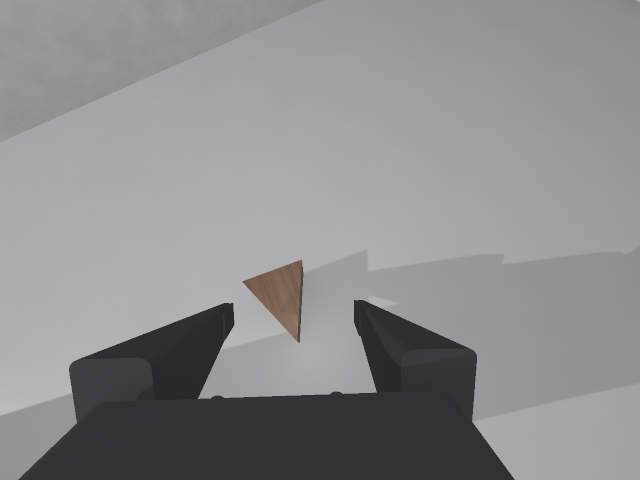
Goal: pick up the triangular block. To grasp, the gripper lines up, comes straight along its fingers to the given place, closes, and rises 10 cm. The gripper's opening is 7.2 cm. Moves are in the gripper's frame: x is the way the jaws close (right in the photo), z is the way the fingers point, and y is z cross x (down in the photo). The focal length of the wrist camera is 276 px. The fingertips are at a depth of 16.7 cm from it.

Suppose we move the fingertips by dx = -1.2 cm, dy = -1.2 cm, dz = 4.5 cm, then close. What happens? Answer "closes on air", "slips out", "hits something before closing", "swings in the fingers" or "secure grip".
secure grip

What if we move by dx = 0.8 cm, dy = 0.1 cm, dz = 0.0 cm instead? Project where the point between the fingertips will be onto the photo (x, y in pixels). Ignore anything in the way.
(308, 313)

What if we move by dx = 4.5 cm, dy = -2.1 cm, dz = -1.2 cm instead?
(373, 283)

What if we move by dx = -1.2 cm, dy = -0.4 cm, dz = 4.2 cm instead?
(281, 285)

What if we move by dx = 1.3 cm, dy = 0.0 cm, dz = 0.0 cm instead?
(316, 311)
